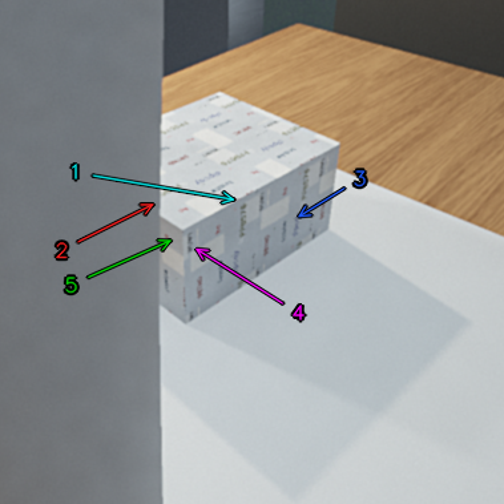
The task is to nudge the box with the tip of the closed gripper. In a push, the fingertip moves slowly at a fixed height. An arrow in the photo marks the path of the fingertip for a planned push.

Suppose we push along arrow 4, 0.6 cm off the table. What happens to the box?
It slides, and turns clockwise by about 20° (seen from above).
